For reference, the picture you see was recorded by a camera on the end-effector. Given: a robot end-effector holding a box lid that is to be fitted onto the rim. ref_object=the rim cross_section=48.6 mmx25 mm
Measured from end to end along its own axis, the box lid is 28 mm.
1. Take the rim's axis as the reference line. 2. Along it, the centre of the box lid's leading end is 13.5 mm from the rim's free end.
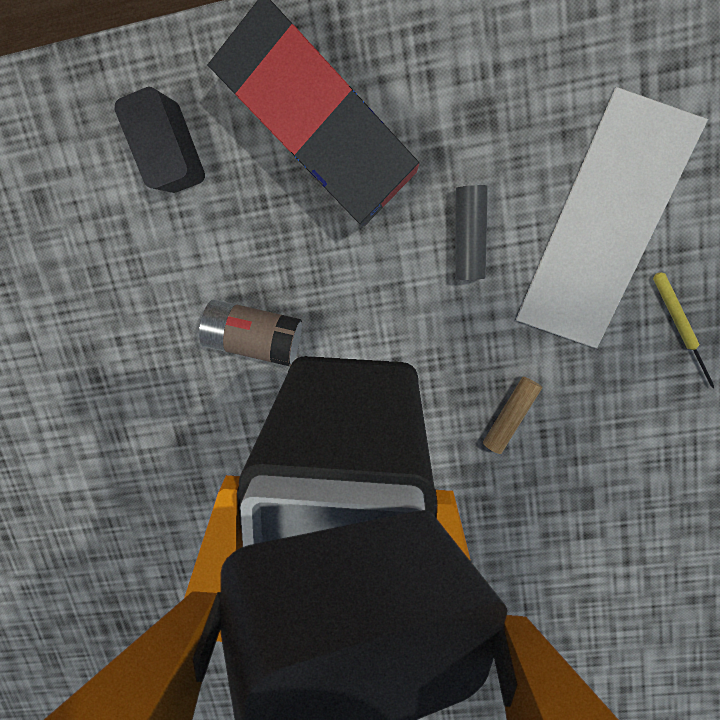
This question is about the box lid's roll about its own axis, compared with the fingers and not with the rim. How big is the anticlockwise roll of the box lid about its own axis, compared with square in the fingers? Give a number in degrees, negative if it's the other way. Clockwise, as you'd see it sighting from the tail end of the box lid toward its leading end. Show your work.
Across its leading end, its midline runs from [220, 602] to [429, 550]
Square in the fingers, that would run from [220, 608] to [429, 545]
So it's rolled about 4° clockwise
=> -4

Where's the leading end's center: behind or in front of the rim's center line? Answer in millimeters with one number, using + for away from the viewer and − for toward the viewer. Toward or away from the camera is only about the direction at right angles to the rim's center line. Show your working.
Leading end at [334, 574], rim at [332, 539]
Gap along the axis ≈ 13.5 mm
Pushed straight on, it lands at [339, 533]
Its miss has a component of 7.2 px toward the viewer
Scale that way ≈ 2.91 px/mm
Offset = 7.2 / 2.91 = 2.5 mm
=> -2.5

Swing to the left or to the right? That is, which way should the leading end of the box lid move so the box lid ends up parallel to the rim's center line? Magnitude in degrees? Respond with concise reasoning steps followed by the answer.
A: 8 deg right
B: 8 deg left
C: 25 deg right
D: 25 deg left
Leading end at [334, 574]
20 mm back along its center line: [368, 648]
If it were straight, that would be at [324, 654]
The difference has a component of 42.7 px to the right
At about 4.94 px/mm, that's 42.7 / 4.94 = 8.6 mm
Its tail end leans asin(8.6 / 20) = 25° that way, so its leading end points to the left
=> C

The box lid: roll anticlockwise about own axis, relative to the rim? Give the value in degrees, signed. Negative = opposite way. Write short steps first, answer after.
Across its leading end, its midline runs from [220, 602] to [429, 550]
Matched to the rim, that would run from [220, 608] to [429, 545]
So it's rolled about 4° clockwise
=> -4

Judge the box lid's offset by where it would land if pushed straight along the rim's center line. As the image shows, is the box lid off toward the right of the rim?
Yes

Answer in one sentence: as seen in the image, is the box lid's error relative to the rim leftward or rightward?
Its error is rightward.

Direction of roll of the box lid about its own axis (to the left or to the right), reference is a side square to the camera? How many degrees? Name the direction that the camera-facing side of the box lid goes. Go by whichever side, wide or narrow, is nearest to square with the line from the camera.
23 deg right

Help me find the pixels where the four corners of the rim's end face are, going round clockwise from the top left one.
[239, 495], [427, 509], [418, 581], [244, 568]

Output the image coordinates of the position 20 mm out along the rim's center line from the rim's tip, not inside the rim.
[323, 604]

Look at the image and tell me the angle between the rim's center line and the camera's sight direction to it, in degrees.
44

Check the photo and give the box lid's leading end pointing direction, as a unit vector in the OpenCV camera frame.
[-0.39, -0.38, 0.84]
